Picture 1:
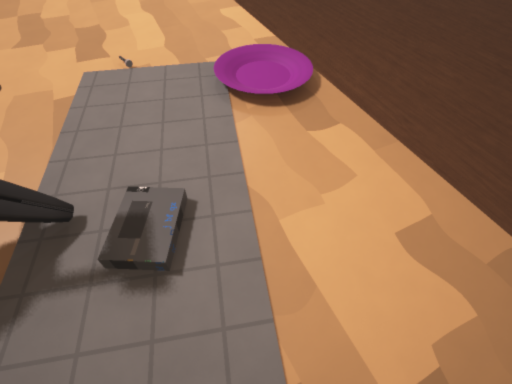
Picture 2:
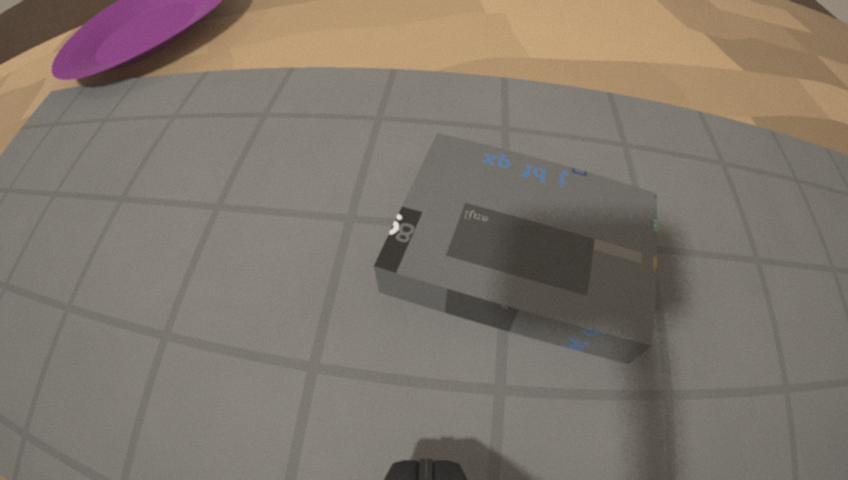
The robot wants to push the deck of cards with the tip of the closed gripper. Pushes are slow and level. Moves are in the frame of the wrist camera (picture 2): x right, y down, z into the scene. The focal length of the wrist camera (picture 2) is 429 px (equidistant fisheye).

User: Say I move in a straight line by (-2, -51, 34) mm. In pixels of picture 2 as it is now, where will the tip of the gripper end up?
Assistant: (419, 257)

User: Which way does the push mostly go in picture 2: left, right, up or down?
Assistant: up

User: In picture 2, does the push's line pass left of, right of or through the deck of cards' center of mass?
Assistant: Left of it

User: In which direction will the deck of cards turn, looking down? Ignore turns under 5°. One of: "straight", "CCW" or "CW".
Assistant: CW
